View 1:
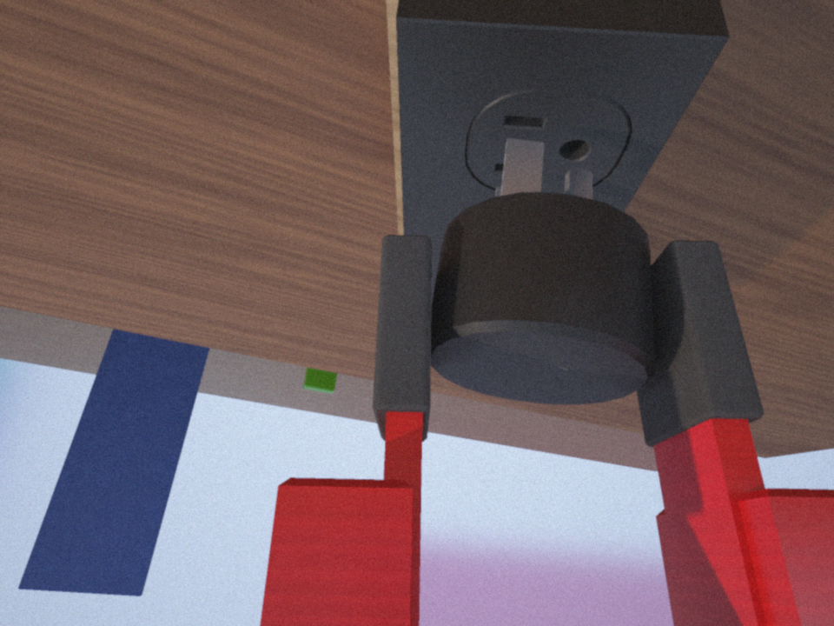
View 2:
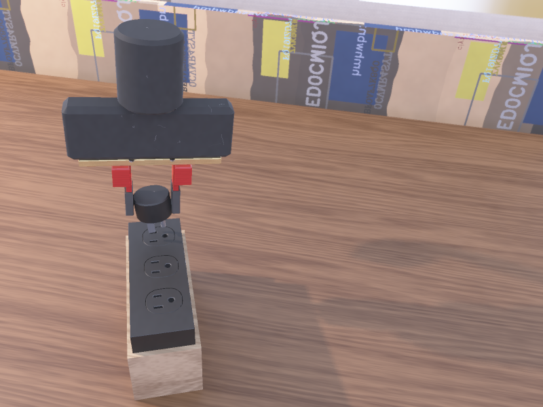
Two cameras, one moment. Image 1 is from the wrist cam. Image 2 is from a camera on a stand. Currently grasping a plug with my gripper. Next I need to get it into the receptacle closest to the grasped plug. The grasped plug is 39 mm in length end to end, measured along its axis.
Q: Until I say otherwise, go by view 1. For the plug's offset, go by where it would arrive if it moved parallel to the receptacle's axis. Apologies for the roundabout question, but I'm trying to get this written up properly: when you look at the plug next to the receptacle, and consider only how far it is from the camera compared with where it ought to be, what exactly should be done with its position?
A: Move it farther from the camera
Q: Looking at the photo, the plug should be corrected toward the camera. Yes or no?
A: No
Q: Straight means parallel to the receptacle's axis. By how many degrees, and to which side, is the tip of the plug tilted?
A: 4.0° to the right
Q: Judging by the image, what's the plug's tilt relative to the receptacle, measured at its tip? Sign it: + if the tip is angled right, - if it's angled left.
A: 4.0°
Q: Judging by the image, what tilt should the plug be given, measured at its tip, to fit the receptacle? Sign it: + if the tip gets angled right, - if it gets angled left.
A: -4.0°
